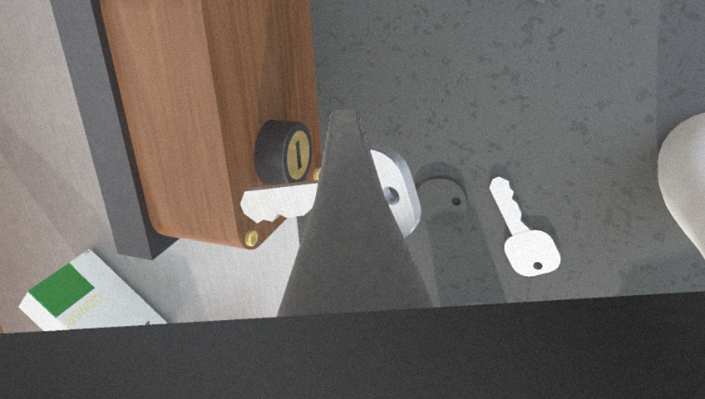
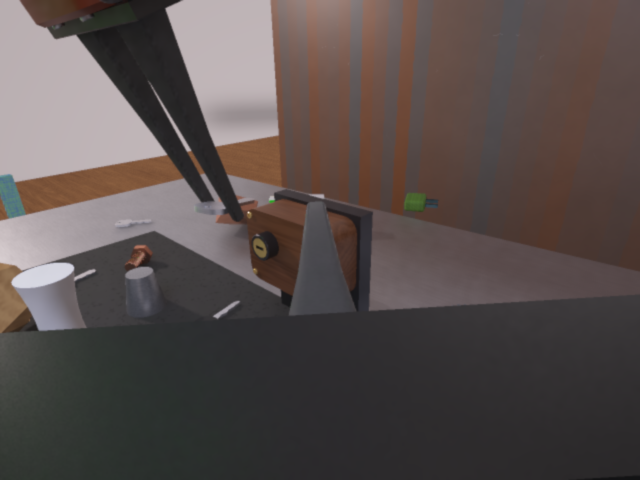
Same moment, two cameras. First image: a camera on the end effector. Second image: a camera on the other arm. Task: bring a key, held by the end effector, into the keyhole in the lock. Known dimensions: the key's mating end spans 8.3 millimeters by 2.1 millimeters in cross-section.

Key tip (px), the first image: (245, 206)
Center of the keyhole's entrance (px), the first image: (298, 155)
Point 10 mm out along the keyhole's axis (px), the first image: (329, 158)
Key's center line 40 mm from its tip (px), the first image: (386, 193)
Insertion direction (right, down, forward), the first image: [-0.93, -0.12, 0.35]
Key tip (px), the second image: (252, 199)
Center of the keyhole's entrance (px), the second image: (259, 248)
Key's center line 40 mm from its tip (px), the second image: (209, 209)
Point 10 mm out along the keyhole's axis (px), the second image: (248, 252)
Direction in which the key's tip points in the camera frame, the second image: [0.44, -0.22, 0.87]
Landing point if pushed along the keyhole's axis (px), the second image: (256, 198)
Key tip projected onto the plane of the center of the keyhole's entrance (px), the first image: (231, 204)
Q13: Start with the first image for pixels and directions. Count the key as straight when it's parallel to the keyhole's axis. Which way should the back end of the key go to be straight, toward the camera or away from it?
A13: Away from the camera, by 16.0°.
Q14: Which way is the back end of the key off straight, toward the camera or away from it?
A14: Toward the camera, by 16.0°.
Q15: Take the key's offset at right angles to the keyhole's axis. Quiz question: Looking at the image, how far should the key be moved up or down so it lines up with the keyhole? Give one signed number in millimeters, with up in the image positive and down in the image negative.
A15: +15.1 mm
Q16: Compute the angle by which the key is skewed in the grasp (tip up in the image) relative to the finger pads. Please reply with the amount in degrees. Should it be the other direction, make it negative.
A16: -16.6
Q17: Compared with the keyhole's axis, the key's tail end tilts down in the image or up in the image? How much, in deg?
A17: Up, 10.5 degrees
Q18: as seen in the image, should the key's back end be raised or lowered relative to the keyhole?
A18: it should be lowered.
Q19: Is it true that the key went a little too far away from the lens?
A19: No
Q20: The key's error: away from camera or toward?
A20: Toward the camera.
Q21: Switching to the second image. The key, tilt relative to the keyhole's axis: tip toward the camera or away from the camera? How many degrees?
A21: Away, 19.0 degrees
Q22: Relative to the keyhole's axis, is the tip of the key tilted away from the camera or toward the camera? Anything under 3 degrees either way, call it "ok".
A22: Away
